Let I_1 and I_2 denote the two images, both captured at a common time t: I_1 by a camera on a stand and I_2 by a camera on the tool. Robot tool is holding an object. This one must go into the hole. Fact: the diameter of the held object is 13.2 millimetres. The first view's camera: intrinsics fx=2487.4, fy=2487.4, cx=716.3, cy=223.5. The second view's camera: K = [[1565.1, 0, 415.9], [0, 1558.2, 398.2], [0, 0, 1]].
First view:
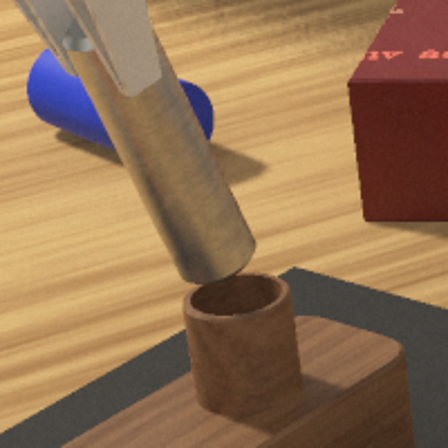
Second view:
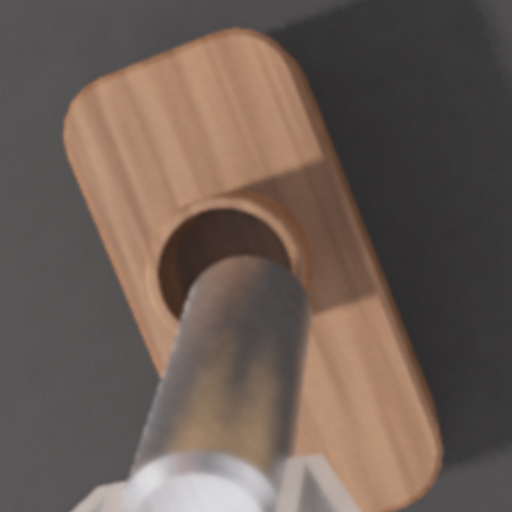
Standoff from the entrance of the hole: 0.008 m
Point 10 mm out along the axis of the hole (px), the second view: (214, 282)
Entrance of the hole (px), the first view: (236, 294)
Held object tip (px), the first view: (220, 264)
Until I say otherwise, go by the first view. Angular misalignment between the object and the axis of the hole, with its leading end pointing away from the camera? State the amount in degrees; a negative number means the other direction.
6
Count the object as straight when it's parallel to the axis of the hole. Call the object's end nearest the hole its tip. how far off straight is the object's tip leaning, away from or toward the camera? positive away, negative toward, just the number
+6°
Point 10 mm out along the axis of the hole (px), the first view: (228, 239)
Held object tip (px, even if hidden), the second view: (250, 310)
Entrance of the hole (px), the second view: (225, 274)
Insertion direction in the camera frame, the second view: [-0.01, -0.15, 0.99]
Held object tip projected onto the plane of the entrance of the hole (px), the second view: (256, 303)
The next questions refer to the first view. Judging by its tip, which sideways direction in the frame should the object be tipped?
Left
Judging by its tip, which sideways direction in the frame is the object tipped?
Right
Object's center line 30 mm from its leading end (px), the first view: (146, 112)
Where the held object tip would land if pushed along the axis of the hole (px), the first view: (227, 307)
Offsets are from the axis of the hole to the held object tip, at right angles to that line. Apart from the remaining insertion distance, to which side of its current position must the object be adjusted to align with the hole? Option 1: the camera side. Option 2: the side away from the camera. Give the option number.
2
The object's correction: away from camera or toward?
Away from the camera.
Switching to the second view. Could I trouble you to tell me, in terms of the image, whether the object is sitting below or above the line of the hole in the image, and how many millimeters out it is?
Below, 3 mm
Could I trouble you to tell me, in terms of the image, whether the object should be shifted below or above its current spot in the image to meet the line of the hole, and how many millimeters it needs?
Above, 3 mm
